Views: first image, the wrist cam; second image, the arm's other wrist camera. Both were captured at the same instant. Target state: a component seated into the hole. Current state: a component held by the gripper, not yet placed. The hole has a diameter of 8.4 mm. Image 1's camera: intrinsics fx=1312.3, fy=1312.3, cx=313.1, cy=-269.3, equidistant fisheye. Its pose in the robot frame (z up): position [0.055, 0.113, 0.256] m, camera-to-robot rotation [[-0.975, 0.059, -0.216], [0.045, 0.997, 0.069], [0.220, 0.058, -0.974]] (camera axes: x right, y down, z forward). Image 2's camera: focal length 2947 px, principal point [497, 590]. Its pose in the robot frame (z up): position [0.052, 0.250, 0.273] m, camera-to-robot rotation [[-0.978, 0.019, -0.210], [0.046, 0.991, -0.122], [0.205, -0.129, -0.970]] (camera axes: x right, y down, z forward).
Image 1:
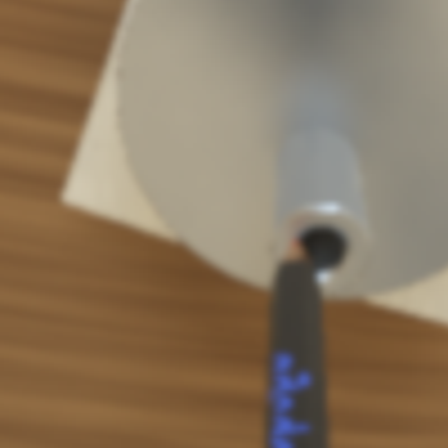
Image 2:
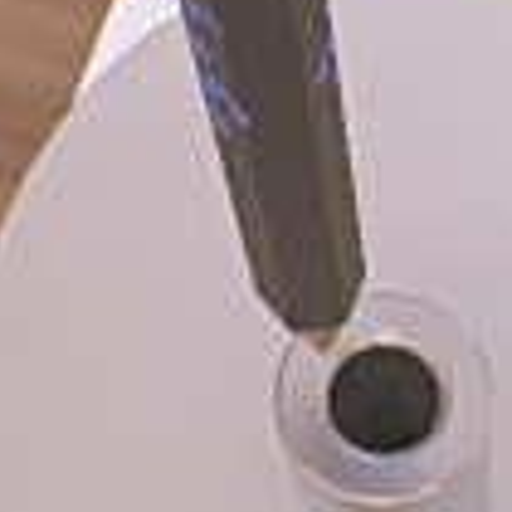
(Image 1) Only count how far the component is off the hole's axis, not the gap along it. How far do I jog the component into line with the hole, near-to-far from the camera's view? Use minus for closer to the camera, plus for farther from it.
+2.8 mm
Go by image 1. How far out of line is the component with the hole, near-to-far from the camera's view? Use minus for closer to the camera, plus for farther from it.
-2.8 mm
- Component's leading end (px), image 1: [295, 241]
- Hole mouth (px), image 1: [321, 251]
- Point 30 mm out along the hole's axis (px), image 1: [325, 329]
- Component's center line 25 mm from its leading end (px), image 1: [295, 305]
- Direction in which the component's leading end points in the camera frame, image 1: [-0.01, 0.01, 1.00]
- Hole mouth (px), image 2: [383, 396]
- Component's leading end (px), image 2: [324, 349]
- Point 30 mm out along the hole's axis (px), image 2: [365, 266]
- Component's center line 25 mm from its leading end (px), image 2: [301, 236]
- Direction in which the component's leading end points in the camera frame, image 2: [0.00, 0.20, 0.98]
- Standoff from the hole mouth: 2.7 mm
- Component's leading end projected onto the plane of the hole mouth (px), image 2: [326, 359]
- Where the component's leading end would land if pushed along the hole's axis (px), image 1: [295, 235]
